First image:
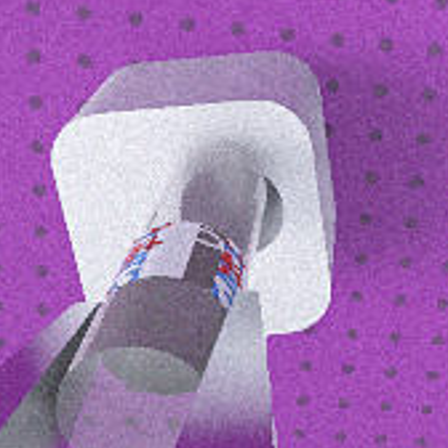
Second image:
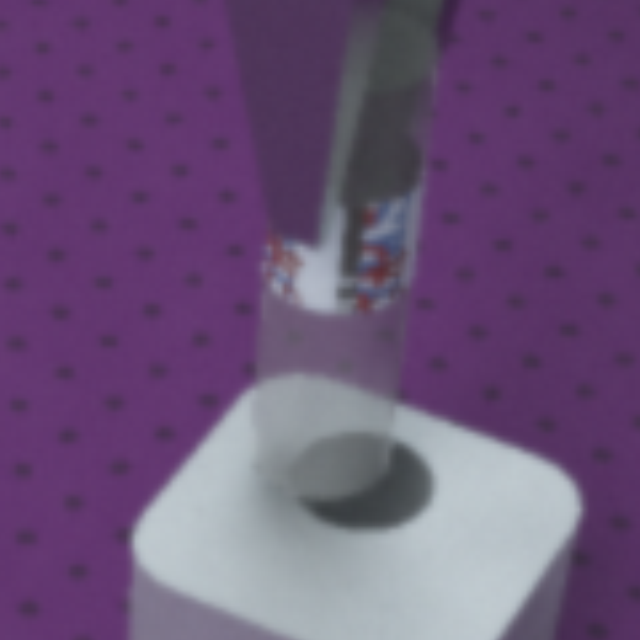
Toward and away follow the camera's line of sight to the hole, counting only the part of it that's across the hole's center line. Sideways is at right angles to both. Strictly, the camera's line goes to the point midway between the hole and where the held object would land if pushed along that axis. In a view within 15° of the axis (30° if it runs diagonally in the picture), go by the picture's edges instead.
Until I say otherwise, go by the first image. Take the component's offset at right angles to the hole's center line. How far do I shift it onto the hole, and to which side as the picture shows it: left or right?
3.7 mm to the right
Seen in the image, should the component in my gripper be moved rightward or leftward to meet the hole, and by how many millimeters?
Rightward, 3.7 mm
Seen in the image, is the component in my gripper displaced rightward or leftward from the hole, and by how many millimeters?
Leftward, 3.7 mm
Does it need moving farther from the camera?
Yes.
